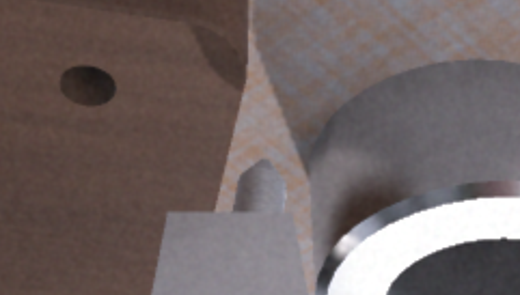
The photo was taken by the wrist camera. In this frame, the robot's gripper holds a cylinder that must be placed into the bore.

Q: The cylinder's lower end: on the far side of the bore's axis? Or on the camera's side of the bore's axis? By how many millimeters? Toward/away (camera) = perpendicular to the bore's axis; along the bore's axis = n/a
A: Far side, 3.9 mm

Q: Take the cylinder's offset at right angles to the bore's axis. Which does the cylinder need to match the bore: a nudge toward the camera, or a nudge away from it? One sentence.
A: It needs a nudge toward the camera.

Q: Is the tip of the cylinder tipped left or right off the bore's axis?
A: Right

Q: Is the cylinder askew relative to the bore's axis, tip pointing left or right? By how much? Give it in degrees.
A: Right, 7°

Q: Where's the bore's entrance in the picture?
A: (87, 86)

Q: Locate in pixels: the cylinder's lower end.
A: (265, 162)

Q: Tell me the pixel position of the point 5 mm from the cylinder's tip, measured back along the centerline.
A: (259, 204)

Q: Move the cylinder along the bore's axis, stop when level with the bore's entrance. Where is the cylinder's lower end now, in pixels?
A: (265, 133)

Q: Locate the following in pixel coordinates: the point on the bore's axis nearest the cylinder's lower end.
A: (80, 114)
